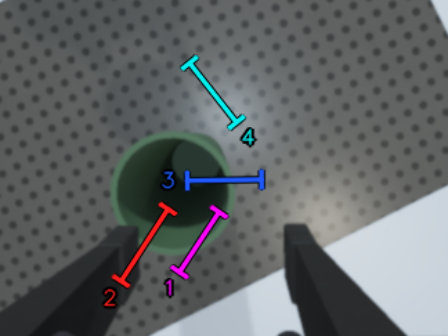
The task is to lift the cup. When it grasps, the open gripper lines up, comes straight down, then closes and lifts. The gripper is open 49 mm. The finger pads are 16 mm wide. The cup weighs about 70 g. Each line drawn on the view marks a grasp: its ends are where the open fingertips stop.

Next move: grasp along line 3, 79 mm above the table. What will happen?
It's held firmly, and lifts cleanly.
